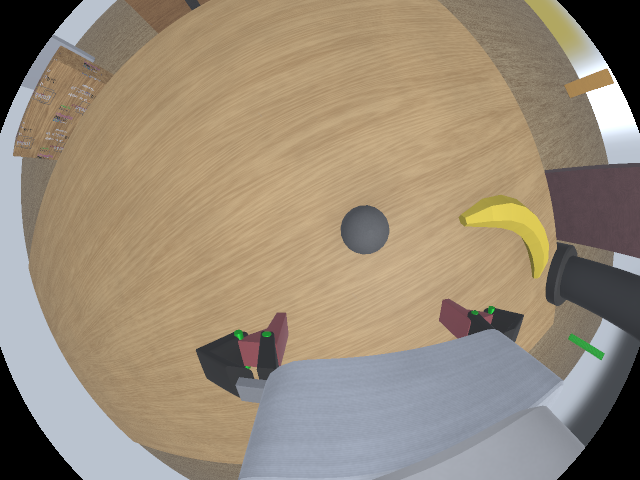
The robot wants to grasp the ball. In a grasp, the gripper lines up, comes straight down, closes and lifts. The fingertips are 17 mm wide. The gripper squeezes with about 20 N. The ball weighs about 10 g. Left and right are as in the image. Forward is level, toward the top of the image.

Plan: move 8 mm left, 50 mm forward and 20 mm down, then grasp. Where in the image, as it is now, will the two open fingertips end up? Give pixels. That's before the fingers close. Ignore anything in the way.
[277, 240] and [426, 234]

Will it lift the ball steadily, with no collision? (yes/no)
yes

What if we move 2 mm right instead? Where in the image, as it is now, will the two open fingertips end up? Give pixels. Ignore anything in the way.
[291, 324] and [443, 310]

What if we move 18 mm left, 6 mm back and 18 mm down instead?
[266, 317] and [407, 310]

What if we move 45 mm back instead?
[291, 374] and [427, 360]
